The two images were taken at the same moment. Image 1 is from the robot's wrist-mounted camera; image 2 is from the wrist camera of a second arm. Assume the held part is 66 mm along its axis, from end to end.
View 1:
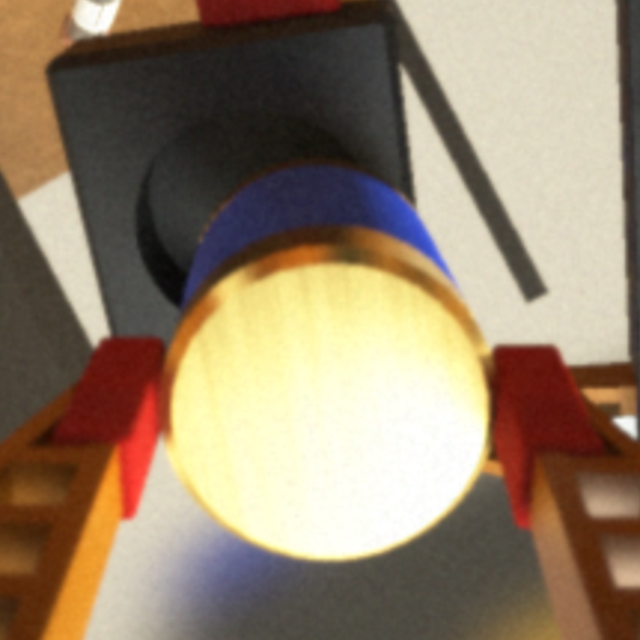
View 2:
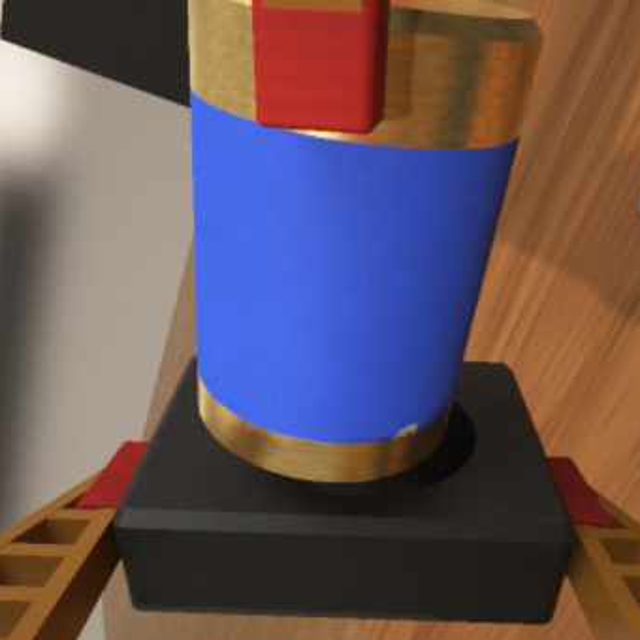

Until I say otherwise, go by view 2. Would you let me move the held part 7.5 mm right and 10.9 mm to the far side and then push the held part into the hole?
No. Tilt the held part's rear end 5° left and 4° to the far side, pivoting on its leading end. Then make that move, and slide it straight in.
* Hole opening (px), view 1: (256, 228)
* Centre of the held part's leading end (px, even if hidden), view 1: (314, 274)
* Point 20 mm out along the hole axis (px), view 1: (248, 265)
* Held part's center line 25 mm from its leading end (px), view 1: (319, 316)
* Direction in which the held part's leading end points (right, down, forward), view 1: [-0.03, -0.30, 0.95]
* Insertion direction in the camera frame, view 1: [0.02, -0.39, 0.92]
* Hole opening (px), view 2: (360, 425)
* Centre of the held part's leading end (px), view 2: (323, 410)
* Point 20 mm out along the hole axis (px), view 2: (365, 338)
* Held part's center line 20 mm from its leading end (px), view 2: (334, 314)
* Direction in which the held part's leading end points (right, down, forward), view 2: [-0.12, 0.78, 0.61]
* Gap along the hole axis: 9.9 mm
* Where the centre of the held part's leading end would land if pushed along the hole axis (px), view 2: (323, 453)
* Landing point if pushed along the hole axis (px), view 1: (315, 255)
